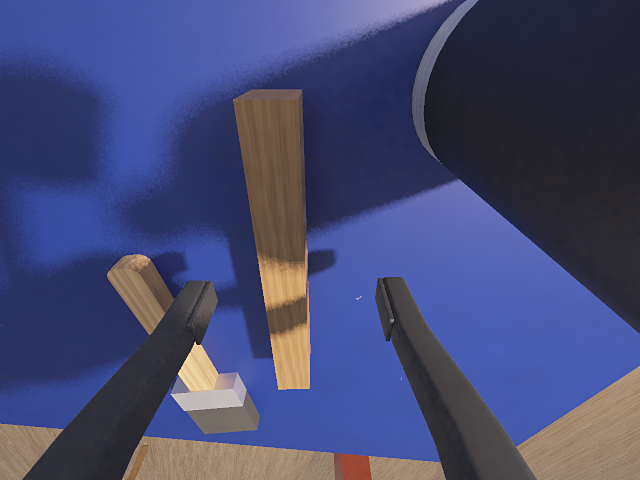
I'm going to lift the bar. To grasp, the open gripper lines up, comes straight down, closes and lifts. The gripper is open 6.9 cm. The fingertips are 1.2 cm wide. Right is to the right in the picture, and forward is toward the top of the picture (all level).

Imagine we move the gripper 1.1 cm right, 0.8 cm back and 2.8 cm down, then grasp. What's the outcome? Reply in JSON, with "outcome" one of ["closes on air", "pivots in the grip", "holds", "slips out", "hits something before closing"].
{"outcome": "holds"}
